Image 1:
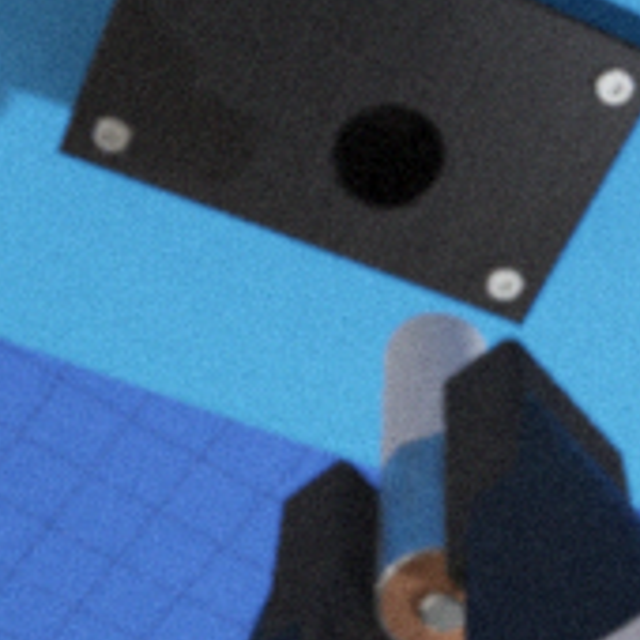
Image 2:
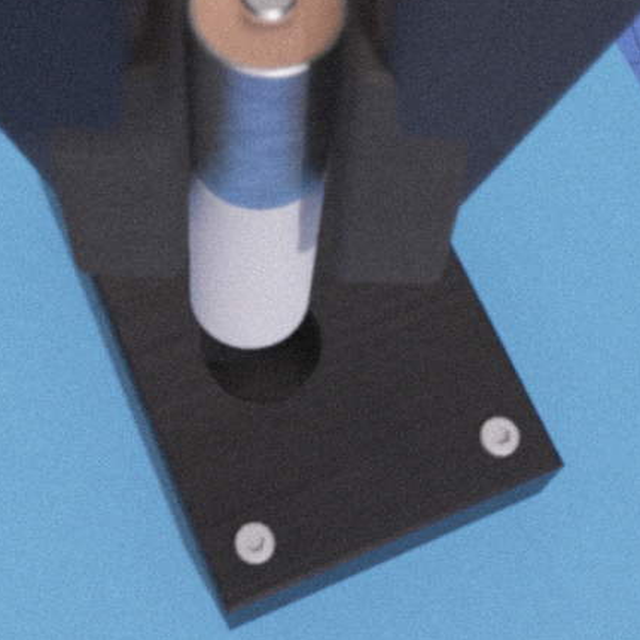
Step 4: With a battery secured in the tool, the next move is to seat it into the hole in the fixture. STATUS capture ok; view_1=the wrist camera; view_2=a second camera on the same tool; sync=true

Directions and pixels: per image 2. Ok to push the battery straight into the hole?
No. Swing the battery's tail end 7° towards the camera, pivoting on its tip. Shift the battery 1.3 mm right and 6.4 mm away from the camera. Then slide it straight in.
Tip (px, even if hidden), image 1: (435, 357)
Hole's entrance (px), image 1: (388, 158)
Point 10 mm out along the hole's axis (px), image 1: (392, 194)
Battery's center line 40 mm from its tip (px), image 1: (442, 577)
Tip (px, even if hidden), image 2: (249, 295)
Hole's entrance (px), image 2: (262, 341)
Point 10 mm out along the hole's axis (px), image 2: (262, 314)
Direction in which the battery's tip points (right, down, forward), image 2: [-0.03, 0.52, 0.86]
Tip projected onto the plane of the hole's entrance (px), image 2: (250, 396)
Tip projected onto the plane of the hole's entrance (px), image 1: (415, 200)

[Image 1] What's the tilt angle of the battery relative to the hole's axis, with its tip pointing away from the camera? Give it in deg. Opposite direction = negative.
6

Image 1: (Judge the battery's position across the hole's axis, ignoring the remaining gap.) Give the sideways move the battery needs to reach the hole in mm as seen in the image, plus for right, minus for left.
-2.7 mm

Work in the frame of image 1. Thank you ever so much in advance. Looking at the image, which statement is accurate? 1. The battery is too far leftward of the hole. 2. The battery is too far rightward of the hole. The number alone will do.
2

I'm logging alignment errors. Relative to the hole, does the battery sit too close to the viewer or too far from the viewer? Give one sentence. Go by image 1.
It sits too far from the viewer.
